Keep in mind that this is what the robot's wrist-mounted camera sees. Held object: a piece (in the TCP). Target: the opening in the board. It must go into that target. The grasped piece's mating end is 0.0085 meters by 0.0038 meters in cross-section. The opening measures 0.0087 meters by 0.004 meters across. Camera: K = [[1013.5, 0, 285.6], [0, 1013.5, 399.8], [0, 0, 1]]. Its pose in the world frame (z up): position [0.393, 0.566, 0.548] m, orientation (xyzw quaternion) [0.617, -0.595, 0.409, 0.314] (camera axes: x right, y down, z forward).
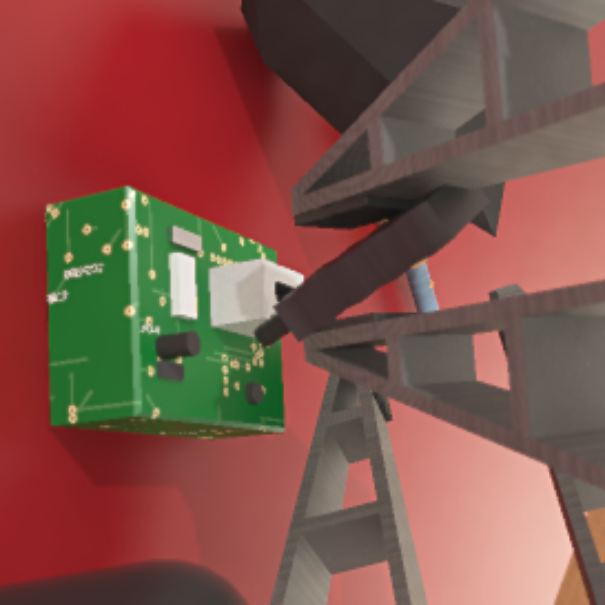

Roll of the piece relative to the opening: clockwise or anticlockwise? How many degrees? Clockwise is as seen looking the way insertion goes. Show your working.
Across its tip, its midline runs from (262, 322) to (275, 339)
Matched to the opening, that would run from (266, 322) to (272, 340)
So it's rolled about 30° anticlockwise
So: Anticlockwise, 30°
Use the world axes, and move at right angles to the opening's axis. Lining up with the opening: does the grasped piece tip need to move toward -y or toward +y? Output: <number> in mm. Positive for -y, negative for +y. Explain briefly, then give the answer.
Move toward the bottom of the picture ≈ -5.8 mm, along [-0.97, -0.24, 0.00]
Move further from the camera ≈ 12.7 mm, along [0.24, -0.97, 0.00]
y: -5.8 × -0.24 + 12.7 × -0.97 = -10.9 mm
So: 10.9
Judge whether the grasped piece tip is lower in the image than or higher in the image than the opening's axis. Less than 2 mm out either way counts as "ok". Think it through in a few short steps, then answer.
Tip at (269, 331), opening at (286, 295)
Gap along the axis ≈ 2.0 mm
Pushed straight in, it lands at (258, 332)
Its miss has a component of 33.0 px toward the bottom of the picture
Scale that way ≈ 5.66 px/mm
Offset = 33.0 / 5.66 = 5.8 mm
So: Lower
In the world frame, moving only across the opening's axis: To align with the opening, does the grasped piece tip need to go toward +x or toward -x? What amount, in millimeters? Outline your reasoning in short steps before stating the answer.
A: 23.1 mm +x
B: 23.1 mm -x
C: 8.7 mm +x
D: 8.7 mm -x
Move toward the bottom of the picture ≈ -5.8 mm, along [-0.97, -0.24, 0.00]
Move further from the camera ≈ 12.7 mm, along [0.24, -0.97, 0.00]
x: -5.8 × -0.97 + 12.7 × 0.24 = 8.7 mm
So: C
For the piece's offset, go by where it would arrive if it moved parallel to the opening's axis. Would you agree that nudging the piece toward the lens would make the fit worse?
Yes
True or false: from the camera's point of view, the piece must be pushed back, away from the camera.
True
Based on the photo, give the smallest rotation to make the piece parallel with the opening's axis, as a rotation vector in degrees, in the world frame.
[15, -18, 0]
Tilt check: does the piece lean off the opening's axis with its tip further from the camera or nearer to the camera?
Further
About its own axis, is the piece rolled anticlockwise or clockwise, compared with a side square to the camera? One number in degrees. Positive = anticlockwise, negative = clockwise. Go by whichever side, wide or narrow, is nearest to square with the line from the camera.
4
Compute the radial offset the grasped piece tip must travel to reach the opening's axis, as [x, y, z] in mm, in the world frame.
[8.8, -10.9, 0.0]
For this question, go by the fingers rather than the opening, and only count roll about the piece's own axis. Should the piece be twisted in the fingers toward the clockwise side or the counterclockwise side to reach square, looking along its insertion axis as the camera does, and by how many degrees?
the clockwise side, 26 degrees
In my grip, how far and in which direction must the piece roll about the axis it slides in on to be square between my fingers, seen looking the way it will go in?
26° clockwise
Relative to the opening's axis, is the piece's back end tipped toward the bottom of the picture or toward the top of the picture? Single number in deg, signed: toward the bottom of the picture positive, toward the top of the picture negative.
-21
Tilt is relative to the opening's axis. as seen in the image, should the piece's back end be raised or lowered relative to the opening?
it should be lowered.
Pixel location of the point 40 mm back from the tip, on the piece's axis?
(449, 207)
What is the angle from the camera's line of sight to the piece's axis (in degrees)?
53°
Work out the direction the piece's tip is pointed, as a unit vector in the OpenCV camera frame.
[-0.67, 0.41, 0.61]
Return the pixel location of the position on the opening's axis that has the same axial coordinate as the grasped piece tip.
(296, 293)
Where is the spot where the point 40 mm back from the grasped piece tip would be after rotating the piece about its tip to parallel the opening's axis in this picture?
(497, 297)
